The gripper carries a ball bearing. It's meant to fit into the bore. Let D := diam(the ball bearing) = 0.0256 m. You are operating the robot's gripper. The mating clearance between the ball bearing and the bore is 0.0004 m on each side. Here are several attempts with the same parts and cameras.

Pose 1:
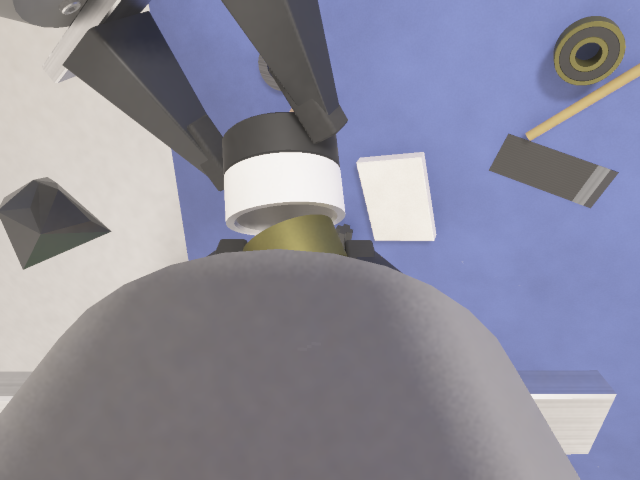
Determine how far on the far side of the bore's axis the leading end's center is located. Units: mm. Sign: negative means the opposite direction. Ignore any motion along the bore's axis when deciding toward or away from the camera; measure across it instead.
-0.2
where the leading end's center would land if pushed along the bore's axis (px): x=286, y=220

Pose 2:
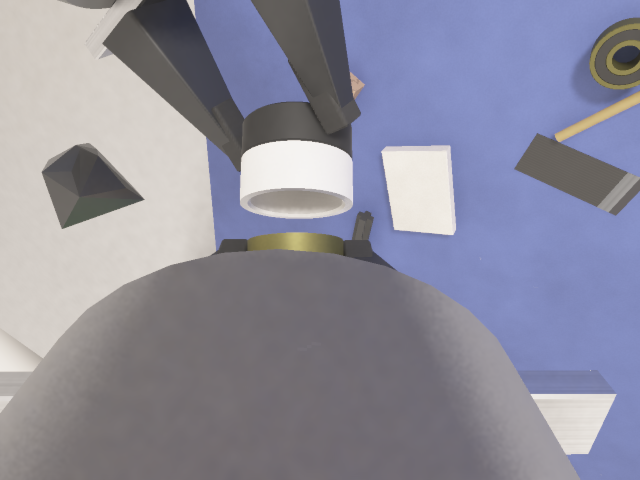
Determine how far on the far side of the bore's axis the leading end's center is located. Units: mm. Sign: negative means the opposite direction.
-6.2
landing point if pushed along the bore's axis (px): x=296, y=199

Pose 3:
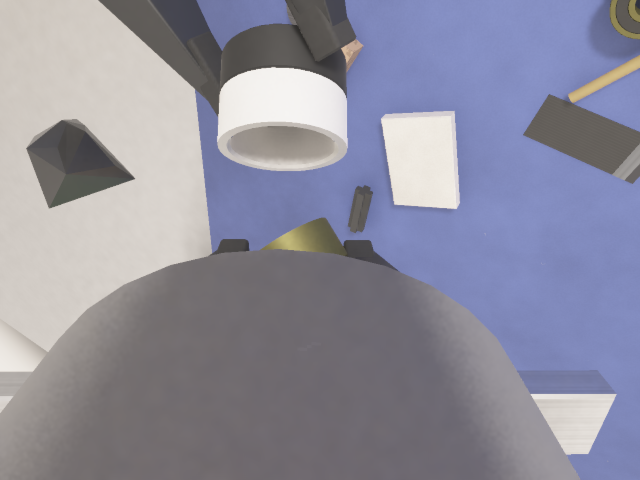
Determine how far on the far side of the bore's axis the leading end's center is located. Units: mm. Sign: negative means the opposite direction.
10.4
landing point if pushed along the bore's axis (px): x=286, y=164

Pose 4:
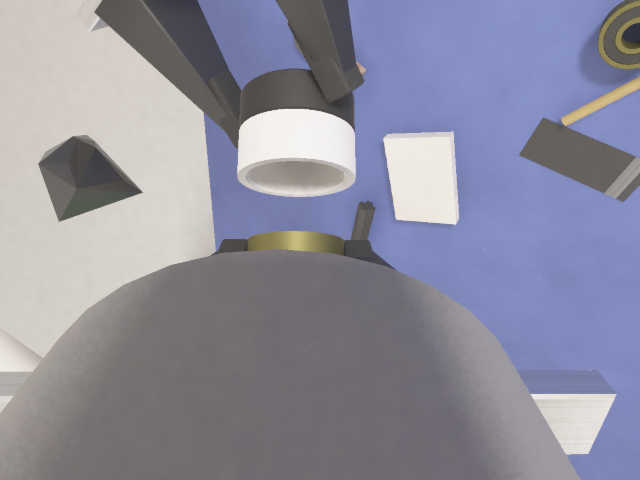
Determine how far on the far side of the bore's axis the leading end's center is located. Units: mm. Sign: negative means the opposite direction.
0.0
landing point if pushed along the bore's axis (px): x=296, y=179

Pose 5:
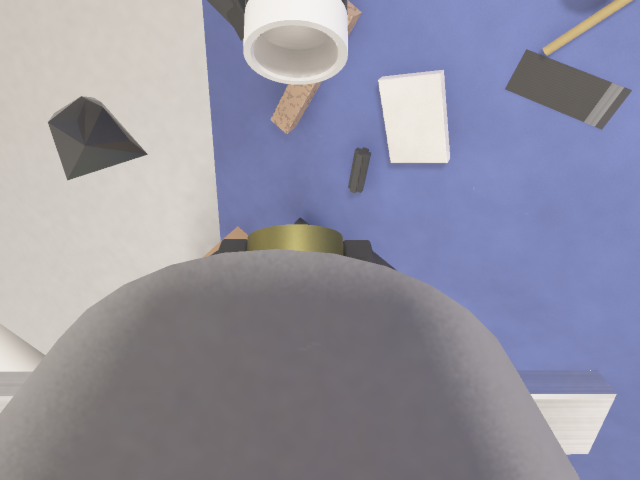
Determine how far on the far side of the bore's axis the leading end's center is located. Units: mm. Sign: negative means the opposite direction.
-6.7
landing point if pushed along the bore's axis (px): x=297, y=42

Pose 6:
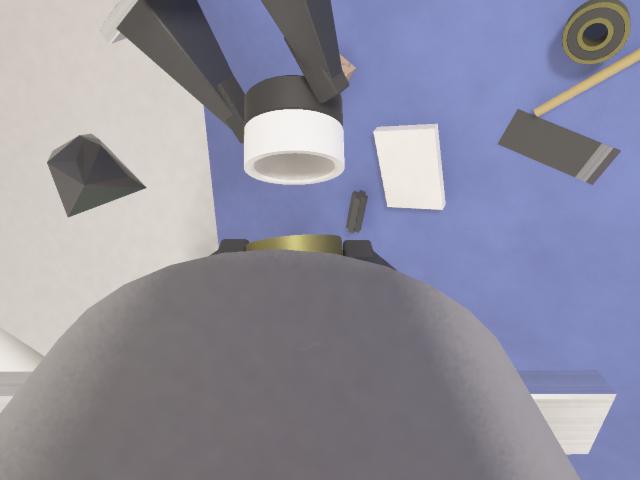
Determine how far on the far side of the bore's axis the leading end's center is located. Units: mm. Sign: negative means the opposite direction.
-19.1
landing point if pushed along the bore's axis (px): x=292, y=146

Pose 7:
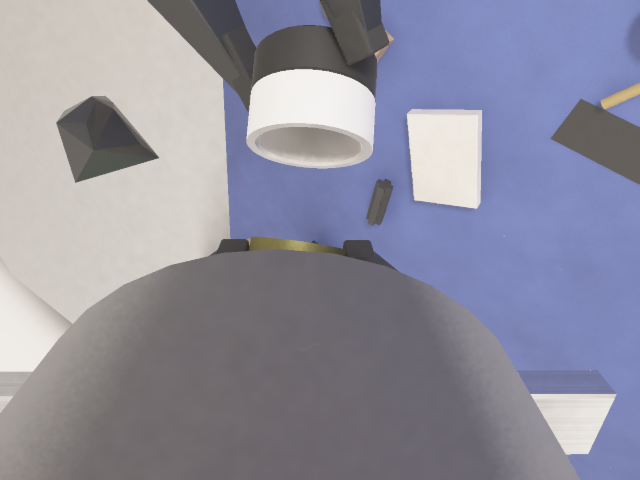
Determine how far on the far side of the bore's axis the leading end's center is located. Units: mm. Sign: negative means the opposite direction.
7.5
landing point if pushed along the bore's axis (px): x=305, y=157

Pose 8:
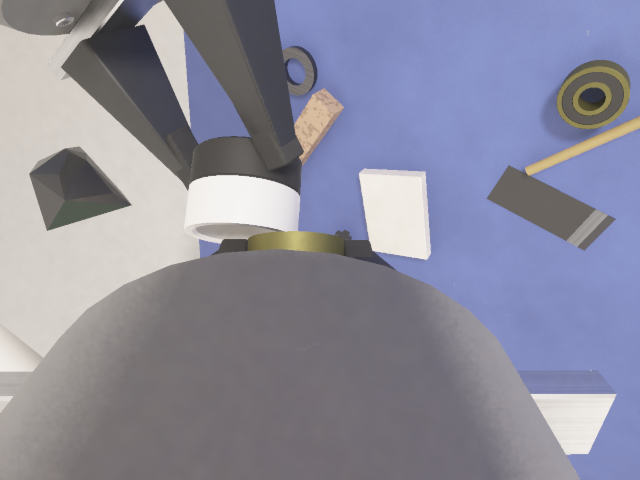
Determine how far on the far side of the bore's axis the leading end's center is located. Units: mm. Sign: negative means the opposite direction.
-11.2
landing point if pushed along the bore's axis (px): x=296, y=232
